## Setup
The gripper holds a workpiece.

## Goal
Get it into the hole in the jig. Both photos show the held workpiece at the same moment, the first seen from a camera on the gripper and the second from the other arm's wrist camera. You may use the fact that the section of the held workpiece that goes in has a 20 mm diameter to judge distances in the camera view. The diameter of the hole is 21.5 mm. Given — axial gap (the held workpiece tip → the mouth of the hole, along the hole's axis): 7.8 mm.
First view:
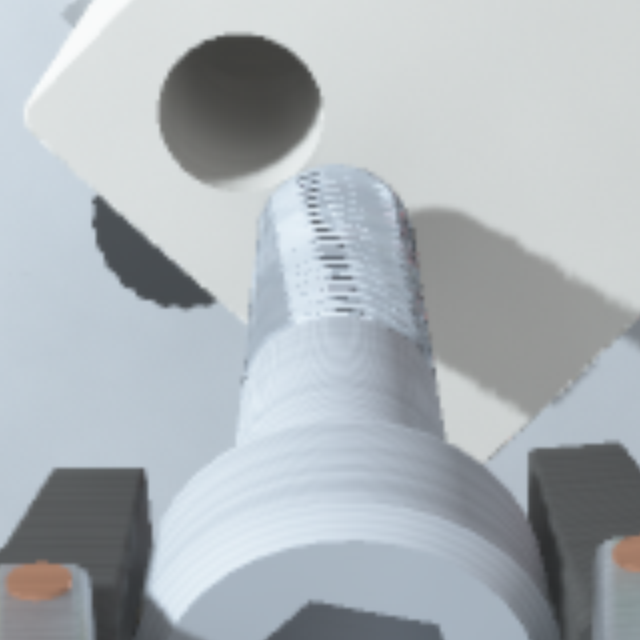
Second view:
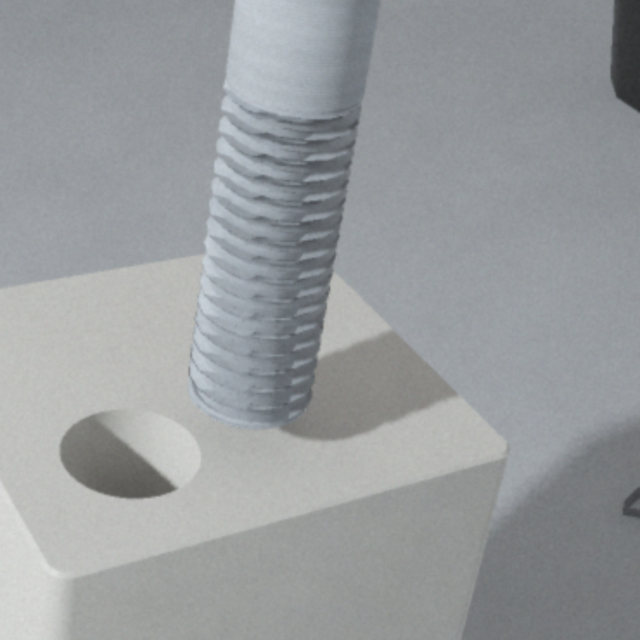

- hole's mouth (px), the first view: (240, 113)
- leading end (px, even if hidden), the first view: (335, 234)
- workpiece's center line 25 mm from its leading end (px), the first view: (337, 304)
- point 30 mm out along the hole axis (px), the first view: (230, 180)
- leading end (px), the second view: (248, 393)
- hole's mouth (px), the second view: (130, 452)
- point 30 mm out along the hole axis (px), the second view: (148, 286)
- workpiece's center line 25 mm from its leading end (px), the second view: (269, 256)
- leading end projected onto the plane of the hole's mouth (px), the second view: (242, 433)
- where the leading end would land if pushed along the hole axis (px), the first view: (334, 215)

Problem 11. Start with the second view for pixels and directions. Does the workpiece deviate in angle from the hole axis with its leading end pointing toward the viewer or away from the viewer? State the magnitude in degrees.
0 deg

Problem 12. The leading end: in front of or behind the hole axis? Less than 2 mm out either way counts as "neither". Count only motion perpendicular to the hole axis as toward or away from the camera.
behind

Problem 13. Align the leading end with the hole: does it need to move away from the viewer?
no
